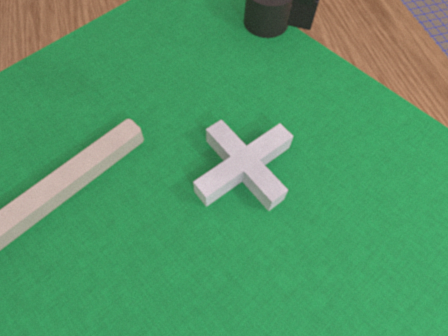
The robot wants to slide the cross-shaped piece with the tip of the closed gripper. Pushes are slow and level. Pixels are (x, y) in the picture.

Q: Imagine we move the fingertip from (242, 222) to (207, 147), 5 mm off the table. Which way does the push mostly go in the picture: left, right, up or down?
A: up

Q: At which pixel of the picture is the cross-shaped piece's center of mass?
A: (244, 163)

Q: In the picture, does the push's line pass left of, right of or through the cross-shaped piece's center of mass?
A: Left of it

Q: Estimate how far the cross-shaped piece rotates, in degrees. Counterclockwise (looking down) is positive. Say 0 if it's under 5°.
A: -55
